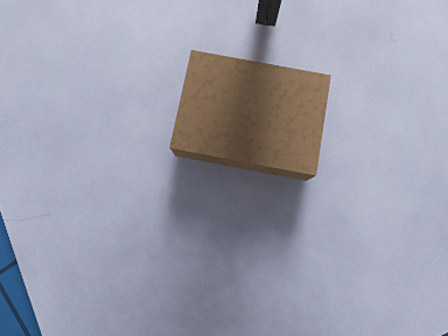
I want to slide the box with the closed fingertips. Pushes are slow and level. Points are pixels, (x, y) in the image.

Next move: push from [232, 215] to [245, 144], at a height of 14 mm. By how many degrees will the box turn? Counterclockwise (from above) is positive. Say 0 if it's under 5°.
0

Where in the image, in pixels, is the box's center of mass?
[250, 117]
